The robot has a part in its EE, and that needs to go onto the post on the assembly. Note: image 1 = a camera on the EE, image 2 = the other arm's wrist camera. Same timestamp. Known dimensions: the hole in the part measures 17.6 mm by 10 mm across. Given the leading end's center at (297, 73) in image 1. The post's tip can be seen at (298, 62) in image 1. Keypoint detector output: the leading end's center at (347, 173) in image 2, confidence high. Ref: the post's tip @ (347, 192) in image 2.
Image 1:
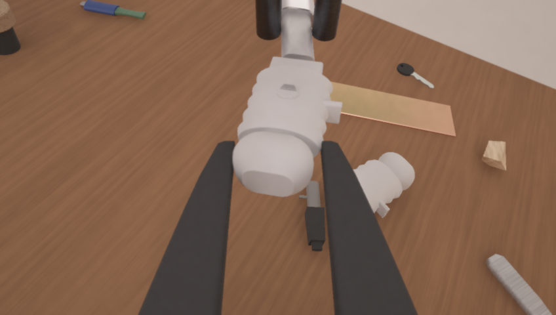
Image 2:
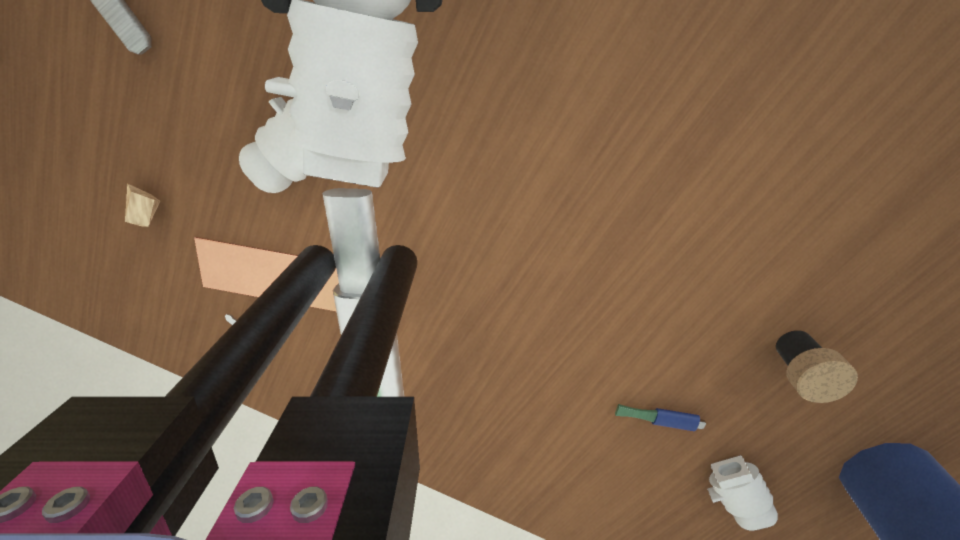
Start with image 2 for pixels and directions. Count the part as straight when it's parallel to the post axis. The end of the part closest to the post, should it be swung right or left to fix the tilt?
It should be swung right.

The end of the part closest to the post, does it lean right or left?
It leans left.

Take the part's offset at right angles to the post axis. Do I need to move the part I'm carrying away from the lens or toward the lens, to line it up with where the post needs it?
I need to move it toward the lens.

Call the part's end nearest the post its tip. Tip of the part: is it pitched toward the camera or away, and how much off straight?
Away, 4°

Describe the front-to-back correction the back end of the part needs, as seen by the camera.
Leaning away from the camera

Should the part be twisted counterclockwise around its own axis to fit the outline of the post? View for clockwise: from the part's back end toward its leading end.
No

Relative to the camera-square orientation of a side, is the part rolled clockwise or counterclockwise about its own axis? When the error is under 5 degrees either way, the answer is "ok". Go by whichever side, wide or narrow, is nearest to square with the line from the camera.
Clockwise

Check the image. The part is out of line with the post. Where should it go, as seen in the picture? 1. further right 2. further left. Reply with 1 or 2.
2

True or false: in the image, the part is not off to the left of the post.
True
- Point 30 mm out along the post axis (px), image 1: (300, 103)
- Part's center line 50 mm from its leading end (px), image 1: (277, 146)
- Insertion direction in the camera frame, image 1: [0.00, -0.78, 0.62]
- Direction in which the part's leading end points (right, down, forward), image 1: [0.20, -0.75, 0.63]
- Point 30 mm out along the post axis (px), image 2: (333, 101)
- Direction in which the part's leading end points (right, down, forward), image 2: [-0.19, 0.86, 0.48]
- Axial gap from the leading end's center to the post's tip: 6.3 mm
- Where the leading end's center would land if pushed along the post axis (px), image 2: (350, 190)
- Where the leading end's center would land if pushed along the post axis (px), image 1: (296, 65)

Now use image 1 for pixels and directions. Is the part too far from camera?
Yes

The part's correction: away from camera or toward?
Toward the camera.
